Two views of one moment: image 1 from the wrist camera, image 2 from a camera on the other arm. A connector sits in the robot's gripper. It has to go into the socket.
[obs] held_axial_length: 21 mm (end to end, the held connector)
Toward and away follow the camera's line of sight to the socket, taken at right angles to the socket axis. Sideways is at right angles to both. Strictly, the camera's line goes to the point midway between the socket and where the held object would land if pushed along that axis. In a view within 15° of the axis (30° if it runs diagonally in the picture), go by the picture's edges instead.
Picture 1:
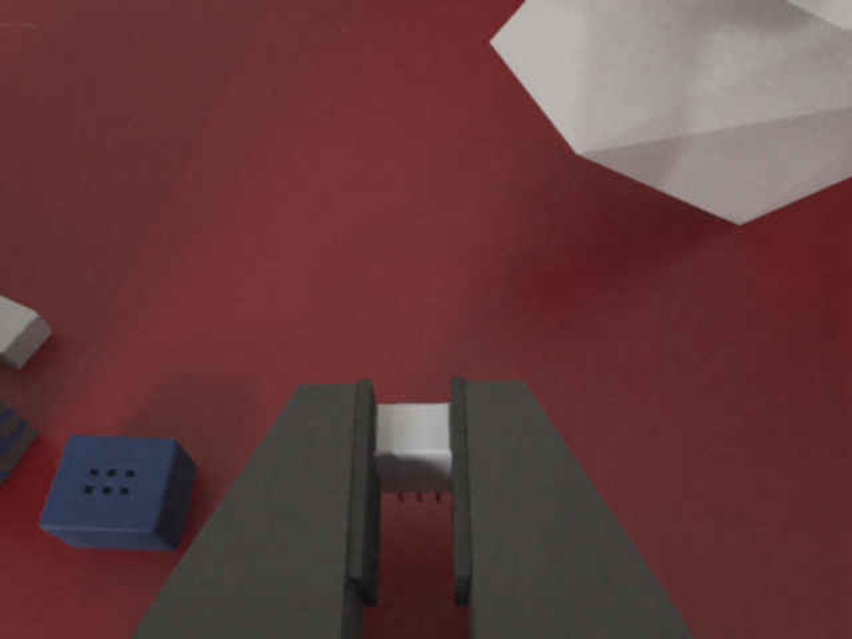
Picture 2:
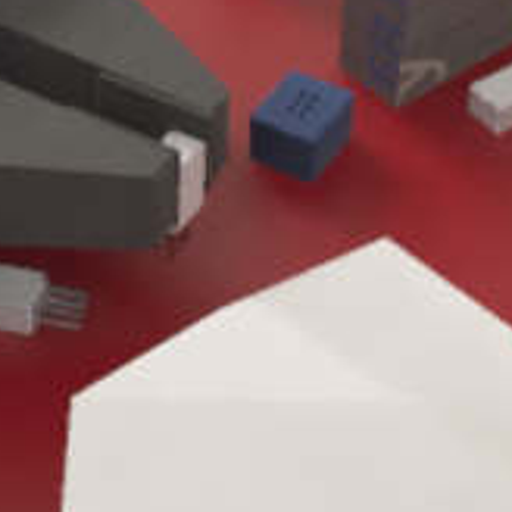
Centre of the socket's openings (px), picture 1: (109, 480)
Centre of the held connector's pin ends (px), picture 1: (419, 490)
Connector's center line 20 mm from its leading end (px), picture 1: (413, 432)
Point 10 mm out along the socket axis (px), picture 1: (79, 454)
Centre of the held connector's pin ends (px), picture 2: (173, 247)
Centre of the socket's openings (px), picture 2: (302, 104)
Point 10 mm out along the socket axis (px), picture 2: (304, 61)
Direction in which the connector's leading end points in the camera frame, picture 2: [-0.06, 0.70, 0.71]
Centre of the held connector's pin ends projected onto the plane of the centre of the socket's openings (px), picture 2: (173, 249)
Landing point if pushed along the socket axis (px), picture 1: (419, 491)
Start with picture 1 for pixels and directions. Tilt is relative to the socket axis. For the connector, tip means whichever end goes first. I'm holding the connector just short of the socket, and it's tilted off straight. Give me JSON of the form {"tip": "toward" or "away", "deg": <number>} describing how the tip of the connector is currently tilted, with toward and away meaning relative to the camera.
{"tip": "toward", "deg": 1.8}
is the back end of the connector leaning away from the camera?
yes
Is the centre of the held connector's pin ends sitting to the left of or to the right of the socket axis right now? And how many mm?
Right, 34.9 mm
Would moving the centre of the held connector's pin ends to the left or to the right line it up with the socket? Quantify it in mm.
Left, 34.9 mm
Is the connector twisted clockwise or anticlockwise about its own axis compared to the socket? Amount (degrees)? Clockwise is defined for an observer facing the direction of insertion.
Anticlockwise, 2.0°
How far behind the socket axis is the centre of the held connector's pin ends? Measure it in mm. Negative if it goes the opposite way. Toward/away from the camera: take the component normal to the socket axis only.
-26.2
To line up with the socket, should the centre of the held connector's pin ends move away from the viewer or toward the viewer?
Away
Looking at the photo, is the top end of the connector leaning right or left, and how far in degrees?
Left, 1.5°
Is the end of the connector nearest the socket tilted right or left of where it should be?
right
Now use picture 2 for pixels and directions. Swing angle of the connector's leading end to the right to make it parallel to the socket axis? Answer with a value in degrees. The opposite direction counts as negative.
1.6
